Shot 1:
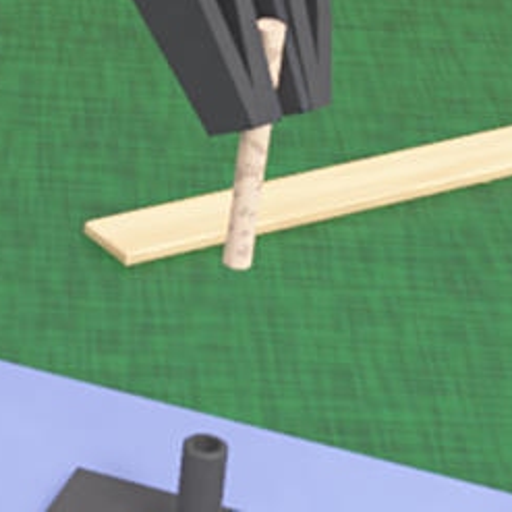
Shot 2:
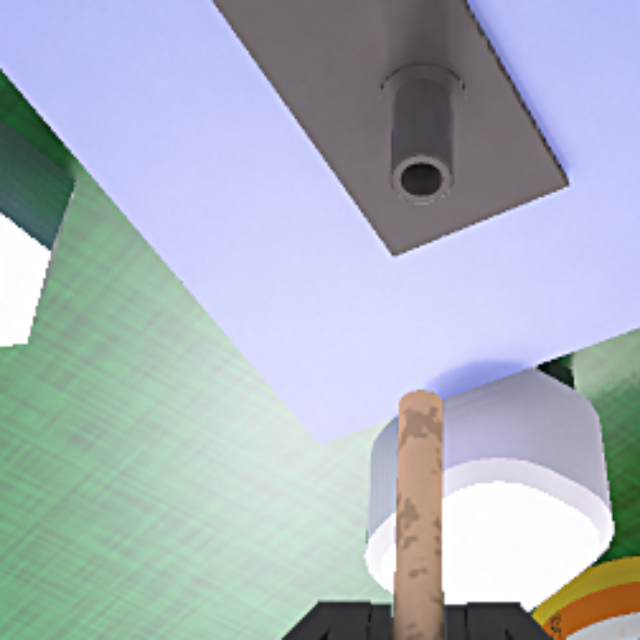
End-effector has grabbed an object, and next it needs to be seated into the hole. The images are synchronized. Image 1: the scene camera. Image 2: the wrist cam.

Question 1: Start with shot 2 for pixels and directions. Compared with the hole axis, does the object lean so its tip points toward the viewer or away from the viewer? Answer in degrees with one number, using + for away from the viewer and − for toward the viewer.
-2.2

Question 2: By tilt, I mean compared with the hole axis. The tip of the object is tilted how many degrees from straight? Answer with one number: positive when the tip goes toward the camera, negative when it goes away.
+2.2°

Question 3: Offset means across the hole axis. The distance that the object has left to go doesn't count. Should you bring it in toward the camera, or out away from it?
In toward the camera

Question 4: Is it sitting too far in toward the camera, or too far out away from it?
Too far out away from it
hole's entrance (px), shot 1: (205, 444)
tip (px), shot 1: (236, 261)
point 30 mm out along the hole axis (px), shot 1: (221, 296)
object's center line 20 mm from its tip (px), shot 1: (251, 159)
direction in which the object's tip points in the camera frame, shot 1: [-0.07, 0.90, 0.43]
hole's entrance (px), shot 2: (421, 179)
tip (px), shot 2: (420, 404)
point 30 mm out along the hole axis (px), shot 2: (419, 338)
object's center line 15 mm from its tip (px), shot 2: (419, 518)
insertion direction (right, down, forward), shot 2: [0.00, -0.62, 0.78]
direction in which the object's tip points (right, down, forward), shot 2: [0.00, -0.65, 0.76]
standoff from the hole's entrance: 37.8 mm
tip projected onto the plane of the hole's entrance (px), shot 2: (423, 194)
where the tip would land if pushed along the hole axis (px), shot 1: (216, 449)

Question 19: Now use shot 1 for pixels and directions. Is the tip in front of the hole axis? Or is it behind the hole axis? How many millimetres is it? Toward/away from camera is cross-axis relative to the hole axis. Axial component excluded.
1.5 mm in front
